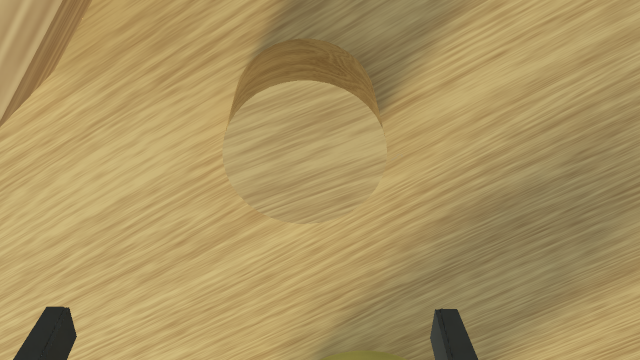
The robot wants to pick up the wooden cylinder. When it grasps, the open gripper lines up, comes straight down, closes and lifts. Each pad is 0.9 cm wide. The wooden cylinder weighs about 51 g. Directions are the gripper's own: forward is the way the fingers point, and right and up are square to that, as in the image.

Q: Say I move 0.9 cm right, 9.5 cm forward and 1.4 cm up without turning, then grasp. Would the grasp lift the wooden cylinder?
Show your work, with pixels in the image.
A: Open fingertips: (180, 94) and (413, 98)
Their height above the table: 1.4 cm
Way in: clear.
The fingers overlap it by 2.4 cm from their tips.
Width at the pads: 5.1 cm
Once gripped, the pads press on it about 10° from head-on.
Weight: about 51 g
Center of mass: (305, 130), 1.1 cm horizontally from the middle of where it's gripped
The pads can hold that.
Answer: Yes.

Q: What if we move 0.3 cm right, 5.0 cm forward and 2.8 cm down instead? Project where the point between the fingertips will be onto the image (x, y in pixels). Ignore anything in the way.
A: (277, 274)

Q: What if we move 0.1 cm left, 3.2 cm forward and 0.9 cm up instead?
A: (258, 209)

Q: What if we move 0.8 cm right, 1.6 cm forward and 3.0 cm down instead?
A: (289, 358)

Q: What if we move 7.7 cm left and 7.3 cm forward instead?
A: (32, 158)

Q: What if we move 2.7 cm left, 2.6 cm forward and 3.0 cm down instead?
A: (169, 332)

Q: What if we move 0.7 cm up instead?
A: (253, 299)
